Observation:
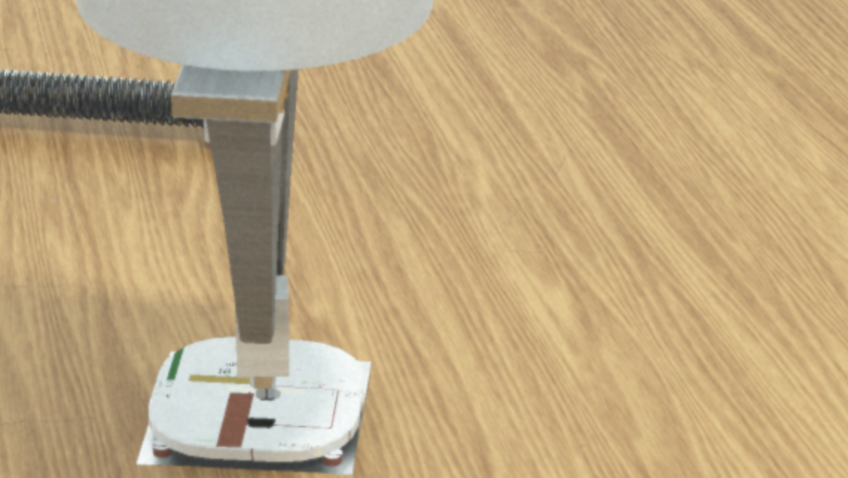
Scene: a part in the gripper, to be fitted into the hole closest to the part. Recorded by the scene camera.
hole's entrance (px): (261,422)
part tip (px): (263,385)
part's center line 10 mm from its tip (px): (262,352)
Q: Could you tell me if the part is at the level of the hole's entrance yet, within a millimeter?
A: no
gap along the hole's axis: 14 mm
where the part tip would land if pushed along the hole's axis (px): (264,429)
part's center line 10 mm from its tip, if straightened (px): (262,352)
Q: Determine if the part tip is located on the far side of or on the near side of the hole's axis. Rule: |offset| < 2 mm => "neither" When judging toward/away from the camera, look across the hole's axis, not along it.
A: near side
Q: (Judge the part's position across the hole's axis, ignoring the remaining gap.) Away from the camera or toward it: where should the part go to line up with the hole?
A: Away from it
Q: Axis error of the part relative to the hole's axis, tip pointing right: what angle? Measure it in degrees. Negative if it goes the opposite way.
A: 0
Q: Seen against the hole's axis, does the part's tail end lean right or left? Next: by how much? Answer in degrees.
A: 0 degrees
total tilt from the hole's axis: 0 degrees
